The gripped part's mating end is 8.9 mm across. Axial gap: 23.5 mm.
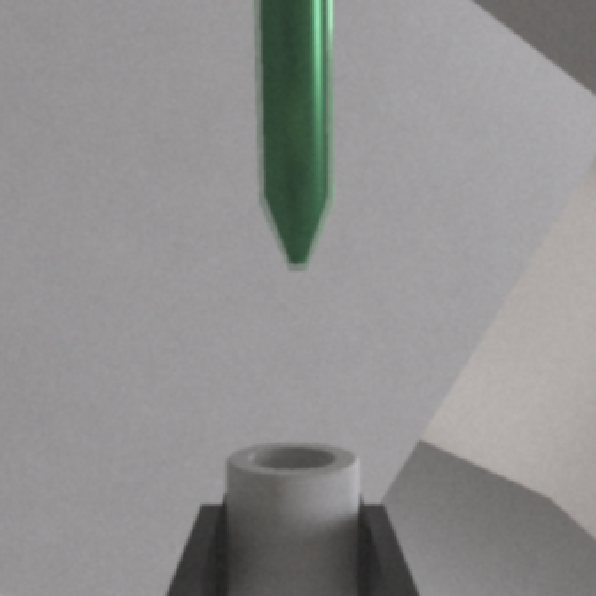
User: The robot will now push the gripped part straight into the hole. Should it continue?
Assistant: Yes. It's lined up and straight, so push it straight in.
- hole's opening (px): (292, 457)
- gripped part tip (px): (297, 269)
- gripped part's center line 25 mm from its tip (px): (293, 52)
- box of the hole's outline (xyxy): [248, 447, 336, 469]
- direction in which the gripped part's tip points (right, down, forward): [0.02, 0.98, 0.20]
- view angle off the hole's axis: 75°
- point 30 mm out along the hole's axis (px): (292, 215)
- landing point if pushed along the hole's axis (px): (297, 458)
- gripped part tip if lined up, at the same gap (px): (292, 269)
